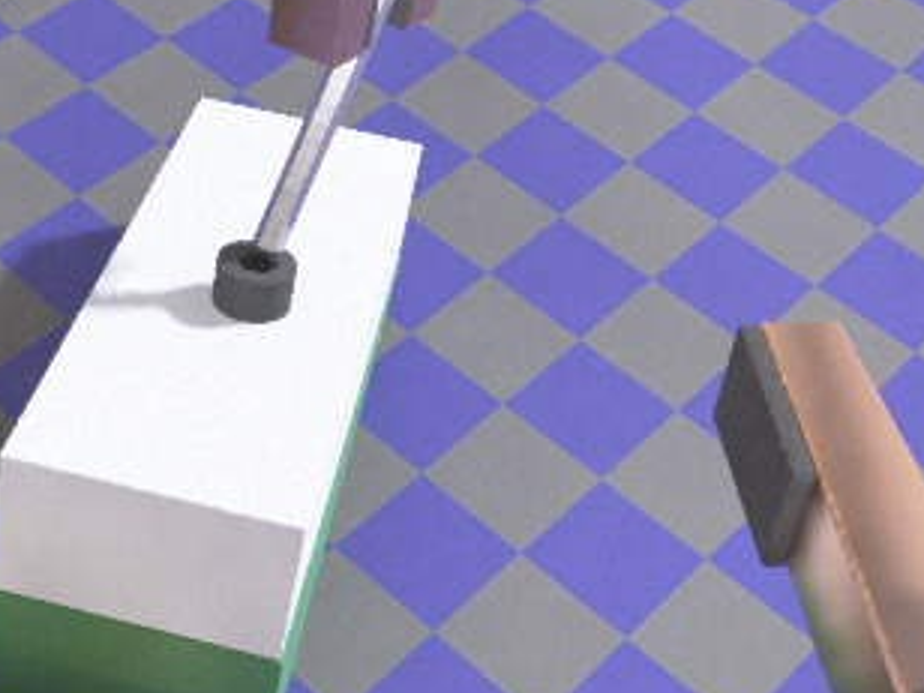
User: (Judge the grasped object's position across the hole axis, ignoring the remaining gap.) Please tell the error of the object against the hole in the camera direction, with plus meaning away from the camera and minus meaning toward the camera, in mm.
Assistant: +2 mm
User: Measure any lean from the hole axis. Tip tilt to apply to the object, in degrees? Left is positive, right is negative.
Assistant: -14°
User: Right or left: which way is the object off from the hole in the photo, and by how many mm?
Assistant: Right, 1 mm
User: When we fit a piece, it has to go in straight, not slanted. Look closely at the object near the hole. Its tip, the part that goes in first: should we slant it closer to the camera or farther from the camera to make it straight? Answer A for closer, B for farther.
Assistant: B
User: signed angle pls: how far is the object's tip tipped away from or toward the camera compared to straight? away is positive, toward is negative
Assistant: -13°
